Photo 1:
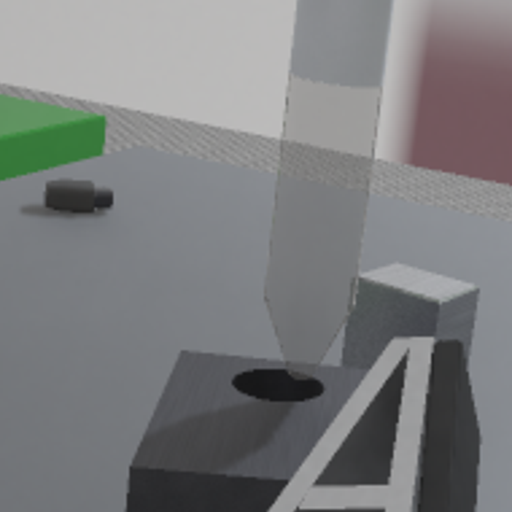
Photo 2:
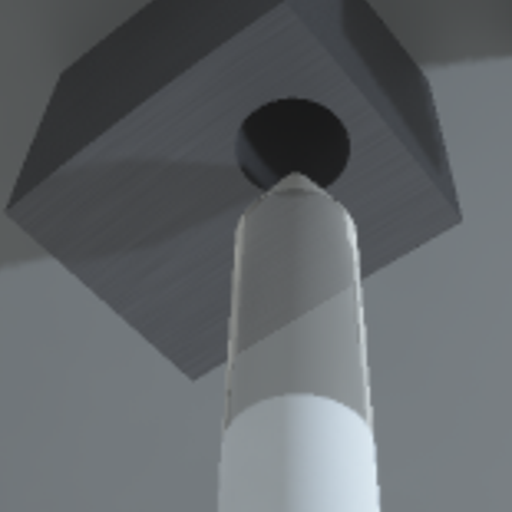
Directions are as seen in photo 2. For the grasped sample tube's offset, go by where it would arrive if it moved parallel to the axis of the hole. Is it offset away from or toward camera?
Away
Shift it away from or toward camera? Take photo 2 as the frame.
Toward
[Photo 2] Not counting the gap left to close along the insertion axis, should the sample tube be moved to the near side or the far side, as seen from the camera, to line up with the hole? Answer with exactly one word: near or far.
near
